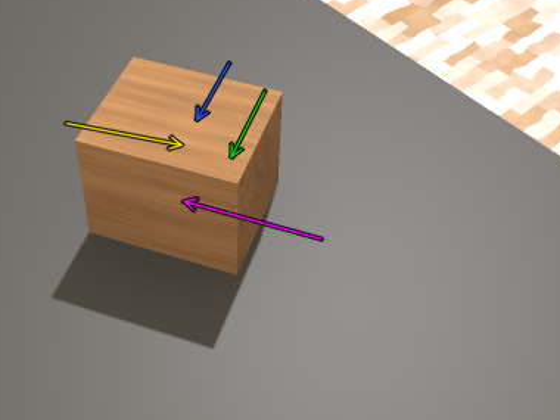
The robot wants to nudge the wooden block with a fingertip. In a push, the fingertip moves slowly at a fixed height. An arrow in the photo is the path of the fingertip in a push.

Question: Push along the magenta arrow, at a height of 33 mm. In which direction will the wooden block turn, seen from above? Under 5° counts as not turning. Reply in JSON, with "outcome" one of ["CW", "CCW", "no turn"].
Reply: {"outcome": "CW"}
